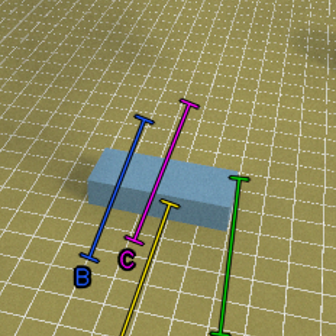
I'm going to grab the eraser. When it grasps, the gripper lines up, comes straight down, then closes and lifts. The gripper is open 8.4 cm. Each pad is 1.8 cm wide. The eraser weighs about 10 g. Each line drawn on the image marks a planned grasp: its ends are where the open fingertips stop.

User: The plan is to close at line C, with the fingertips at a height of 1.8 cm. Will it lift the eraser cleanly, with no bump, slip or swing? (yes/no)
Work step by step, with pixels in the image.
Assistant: Open fingertips: [134, 240] and [189, 103]
Way in: clear.
Between the pads: nothing. They close 0.6 cm short of it.
Answer: no
